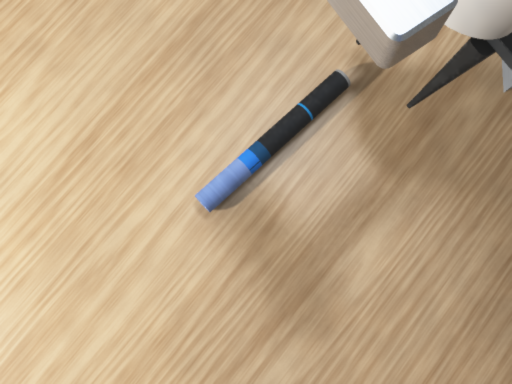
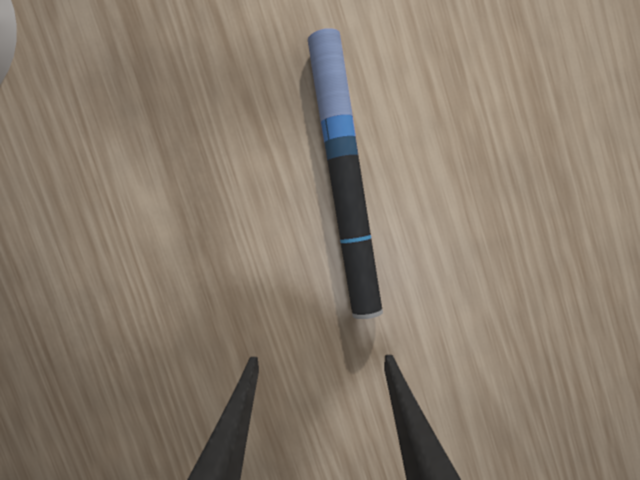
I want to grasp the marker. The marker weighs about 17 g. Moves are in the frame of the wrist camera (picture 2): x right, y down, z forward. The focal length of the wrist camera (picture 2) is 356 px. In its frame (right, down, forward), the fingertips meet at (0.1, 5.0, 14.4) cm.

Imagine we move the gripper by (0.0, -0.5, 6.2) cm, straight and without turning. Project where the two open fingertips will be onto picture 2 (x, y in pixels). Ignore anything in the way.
(276, 318) and (364, 317)

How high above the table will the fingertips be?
-1.3 cm

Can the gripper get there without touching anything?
No.
